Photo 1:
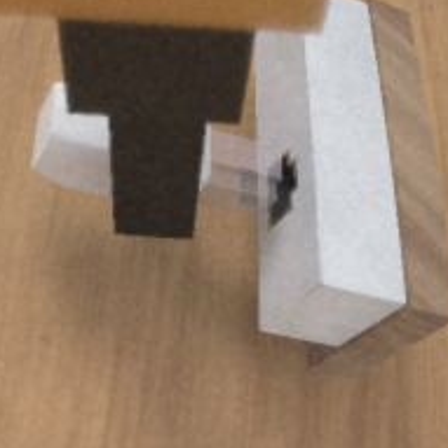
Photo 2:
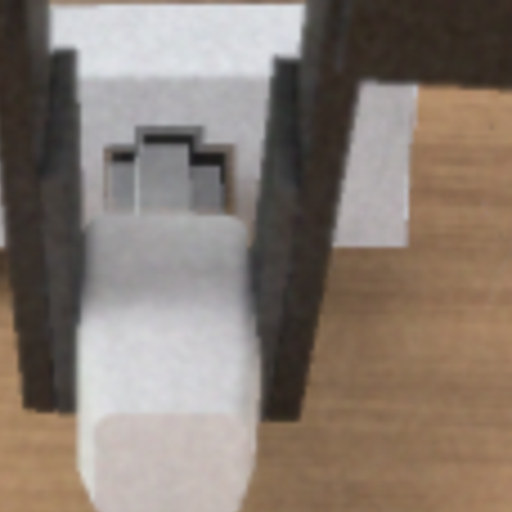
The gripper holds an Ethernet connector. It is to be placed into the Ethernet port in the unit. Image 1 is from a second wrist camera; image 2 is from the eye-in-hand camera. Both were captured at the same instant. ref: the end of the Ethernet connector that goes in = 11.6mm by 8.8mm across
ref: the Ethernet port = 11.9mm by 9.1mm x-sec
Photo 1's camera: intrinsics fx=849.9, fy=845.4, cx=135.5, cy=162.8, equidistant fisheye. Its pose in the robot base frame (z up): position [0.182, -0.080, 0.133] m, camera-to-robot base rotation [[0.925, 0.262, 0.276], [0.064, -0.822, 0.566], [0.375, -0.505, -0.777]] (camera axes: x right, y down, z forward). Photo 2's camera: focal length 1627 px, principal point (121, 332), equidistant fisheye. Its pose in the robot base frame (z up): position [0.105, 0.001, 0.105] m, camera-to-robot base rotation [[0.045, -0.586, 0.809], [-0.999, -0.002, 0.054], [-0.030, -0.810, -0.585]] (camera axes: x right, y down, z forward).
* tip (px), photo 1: (267, 181)
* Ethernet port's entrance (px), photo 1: (279, 189)
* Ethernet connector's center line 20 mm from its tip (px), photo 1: (168, 156)
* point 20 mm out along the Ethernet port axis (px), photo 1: (181, 160)
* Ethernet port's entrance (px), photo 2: (169, 181)
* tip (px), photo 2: (161, 191)
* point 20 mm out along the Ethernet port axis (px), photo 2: (165, 289)
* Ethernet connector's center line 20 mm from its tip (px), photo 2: (164, 304)
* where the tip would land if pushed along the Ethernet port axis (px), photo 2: (162, 178)
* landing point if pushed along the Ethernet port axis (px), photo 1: (280, 184)
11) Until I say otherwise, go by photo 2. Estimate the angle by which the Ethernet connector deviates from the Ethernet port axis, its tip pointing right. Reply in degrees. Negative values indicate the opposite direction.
-2.2
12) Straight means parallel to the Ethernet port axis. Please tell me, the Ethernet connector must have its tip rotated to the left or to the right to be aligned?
To the right.
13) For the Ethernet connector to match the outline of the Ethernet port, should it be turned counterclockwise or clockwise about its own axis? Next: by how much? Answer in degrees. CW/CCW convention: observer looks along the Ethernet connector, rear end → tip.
2.7° counterclockwise
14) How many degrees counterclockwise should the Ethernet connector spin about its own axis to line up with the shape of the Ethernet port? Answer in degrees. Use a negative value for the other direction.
+2.7
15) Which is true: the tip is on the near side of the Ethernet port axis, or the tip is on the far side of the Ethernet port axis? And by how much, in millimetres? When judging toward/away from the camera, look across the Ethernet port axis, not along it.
0.3 mm to the near side
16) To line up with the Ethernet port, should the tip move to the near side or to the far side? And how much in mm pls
0.3 mm to the far side
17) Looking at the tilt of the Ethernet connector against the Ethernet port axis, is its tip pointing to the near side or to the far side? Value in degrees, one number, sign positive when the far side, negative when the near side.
-0.5
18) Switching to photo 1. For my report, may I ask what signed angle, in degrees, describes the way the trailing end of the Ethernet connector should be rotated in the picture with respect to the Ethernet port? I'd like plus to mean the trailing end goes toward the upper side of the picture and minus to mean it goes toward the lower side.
+2.1°
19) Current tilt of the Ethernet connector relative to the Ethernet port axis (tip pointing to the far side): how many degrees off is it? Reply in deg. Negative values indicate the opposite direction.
+0.9
